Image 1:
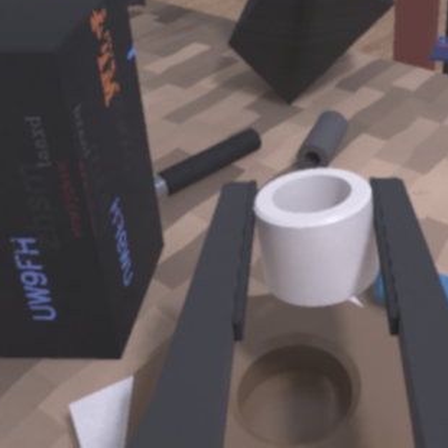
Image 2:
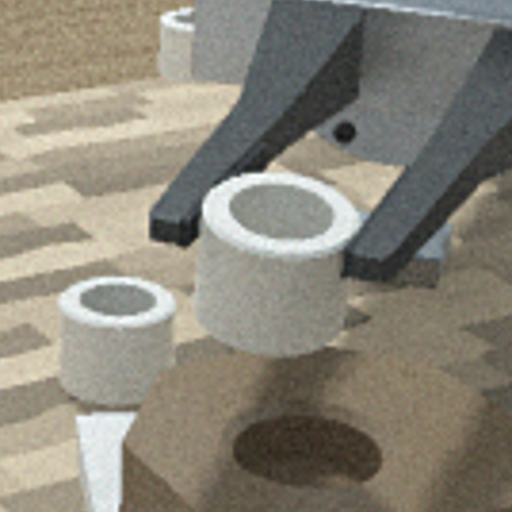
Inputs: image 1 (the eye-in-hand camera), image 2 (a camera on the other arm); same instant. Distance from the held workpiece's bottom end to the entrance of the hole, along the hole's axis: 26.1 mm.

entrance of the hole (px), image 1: [294, 384]
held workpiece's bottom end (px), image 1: [322, 270]
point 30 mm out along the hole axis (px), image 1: [290, 281]
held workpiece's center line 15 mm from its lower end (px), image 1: [313, 207]
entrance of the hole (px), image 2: [308, 442]
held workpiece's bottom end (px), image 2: [268, 310]
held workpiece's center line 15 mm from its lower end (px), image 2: [279, 229]
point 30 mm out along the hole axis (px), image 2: [322, 278]
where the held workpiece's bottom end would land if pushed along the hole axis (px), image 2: [258, 454]
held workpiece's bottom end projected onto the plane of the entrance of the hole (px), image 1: [323, 357]

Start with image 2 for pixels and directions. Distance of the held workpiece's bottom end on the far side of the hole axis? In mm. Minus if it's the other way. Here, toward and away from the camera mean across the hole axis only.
-5

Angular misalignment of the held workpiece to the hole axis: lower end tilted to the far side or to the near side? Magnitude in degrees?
far side, 10°

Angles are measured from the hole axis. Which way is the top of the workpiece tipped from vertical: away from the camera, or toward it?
toward

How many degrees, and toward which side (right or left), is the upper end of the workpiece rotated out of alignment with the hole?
3° to the right

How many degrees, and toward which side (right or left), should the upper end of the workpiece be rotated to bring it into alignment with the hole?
3° to the left

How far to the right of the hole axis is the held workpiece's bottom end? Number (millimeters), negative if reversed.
-8

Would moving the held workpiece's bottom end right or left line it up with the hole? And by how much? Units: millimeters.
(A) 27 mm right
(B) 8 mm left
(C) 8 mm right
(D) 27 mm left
C
